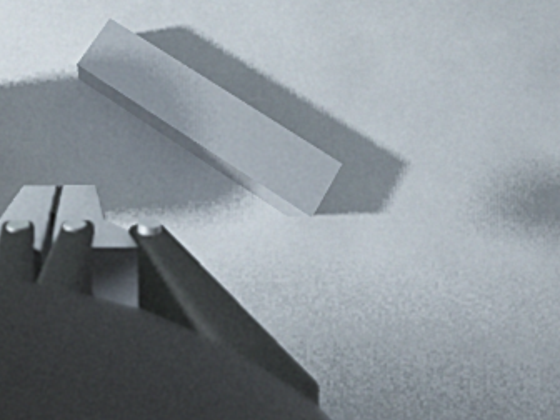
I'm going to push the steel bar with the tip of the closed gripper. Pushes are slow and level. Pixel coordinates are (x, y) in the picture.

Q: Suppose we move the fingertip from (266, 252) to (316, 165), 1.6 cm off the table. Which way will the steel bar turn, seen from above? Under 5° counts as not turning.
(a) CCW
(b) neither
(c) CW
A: a
